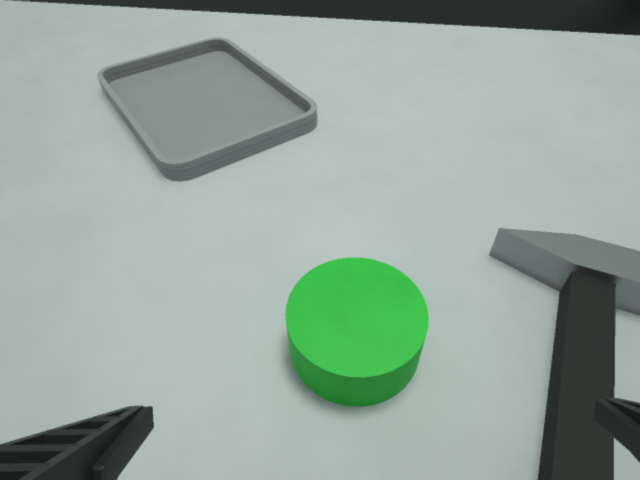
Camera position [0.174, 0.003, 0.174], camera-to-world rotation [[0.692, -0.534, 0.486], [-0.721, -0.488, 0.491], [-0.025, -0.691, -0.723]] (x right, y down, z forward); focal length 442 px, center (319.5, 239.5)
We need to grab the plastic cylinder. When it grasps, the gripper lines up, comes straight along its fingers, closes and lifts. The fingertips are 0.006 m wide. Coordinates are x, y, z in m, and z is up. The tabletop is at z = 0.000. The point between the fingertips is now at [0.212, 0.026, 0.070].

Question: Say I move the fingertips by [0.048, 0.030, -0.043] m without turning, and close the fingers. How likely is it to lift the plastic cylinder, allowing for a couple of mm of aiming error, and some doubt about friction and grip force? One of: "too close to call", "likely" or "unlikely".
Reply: too close to call

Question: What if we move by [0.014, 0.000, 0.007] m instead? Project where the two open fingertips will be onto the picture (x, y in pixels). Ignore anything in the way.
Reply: [195, 364] and [627, 357]
